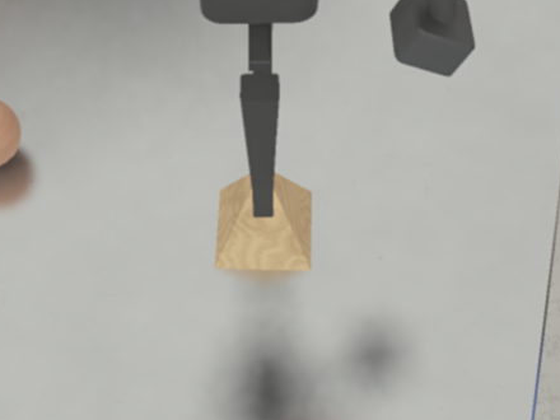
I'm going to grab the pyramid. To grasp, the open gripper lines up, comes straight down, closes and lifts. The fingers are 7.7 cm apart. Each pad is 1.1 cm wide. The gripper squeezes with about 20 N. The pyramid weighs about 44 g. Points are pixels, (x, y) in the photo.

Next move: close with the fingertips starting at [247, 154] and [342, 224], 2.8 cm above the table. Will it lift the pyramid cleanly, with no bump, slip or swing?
No
